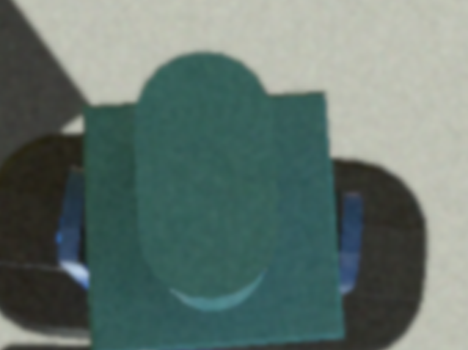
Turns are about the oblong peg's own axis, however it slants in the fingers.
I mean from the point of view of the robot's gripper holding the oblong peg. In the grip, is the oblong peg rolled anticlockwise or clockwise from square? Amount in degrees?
9° clockwise
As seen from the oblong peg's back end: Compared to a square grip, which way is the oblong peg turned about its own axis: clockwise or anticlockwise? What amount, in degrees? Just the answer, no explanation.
9° clockwise
